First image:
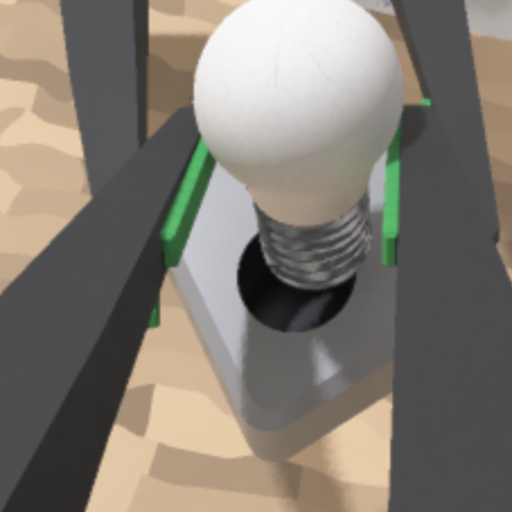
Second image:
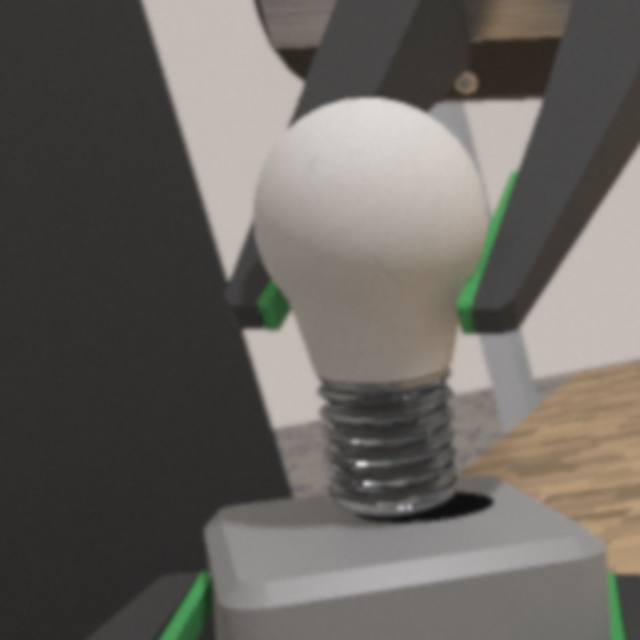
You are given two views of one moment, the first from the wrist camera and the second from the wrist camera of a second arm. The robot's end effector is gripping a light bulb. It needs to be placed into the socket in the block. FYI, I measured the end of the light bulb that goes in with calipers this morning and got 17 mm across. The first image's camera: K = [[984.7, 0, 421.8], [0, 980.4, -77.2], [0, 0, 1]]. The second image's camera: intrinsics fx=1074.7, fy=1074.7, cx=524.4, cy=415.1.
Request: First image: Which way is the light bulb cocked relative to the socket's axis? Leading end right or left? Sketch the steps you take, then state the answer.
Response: Leading end at [317, 242]
30 mm back along its center line: [302, 114]
If it were straight, that would be at [314, 146]
The difference has a component of 10.2 px left
At about 7.64 px/mm, that's 10.2 / 7.64 = 1.3 mm
Its tail end leans asin(1.3 / 30) = 2° that way, so its leading end points right
Answer: right

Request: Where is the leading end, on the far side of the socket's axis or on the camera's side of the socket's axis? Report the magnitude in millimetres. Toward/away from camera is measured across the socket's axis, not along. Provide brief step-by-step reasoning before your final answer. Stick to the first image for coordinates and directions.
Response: The first image: leading end at [317, 242], socket at [297, 272]
The second image: leading end at [393, 491], socket at [425, 506]
Let g be the gap along the axis, d the offset away from the first image's camera, and s the offset to the right in the first image
s ≈ 3.3 mm
In the first image it looks 3.9 mm out along the axis: 0.38 g + 0.93 d - 0.03 s = 3.9
In the second image it looks 2.2 mm out along the axis: 0.98 g - 0.21 d + 0.05 s = 2.2
Solving: g = 2.8 mm, d = 3.2 mm
Answer: far side, 3.2 mm

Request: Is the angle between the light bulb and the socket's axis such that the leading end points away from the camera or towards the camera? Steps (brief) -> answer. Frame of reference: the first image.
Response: Leading end at [317, 242]
30 mm back along its center line: [302, 114]
If it were straight, that would be at [314, 146]
The difference has a component of 34.0 px away from the camera
At about 6.69 px/mm, that's 34.0 / 6.69 = 5.1 mm
Its tail end leans asin(5.1 / 30) = 10° that way, so its leading end points towards the camera
Answer: towards

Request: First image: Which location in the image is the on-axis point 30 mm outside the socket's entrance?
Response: [290, 180]

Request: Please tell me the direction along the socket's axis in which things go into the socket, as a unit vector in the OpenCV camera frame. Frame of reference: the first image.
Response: [-0.07, 0.66, 0.75]

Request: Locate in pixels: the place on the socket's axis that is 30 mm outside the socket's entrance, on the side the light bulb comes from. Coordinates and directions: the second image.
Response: [407, 275]

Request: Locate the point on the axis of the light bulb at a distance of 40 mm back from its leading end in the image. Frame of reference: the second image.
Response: [368, 172]

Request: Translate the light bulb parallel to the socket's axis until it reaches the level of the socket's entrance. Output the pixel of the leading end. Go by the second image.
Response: [395, 513]

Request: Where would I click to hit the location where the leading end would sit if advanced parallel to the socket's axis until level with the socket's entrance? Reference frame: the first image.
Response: [317, 250]
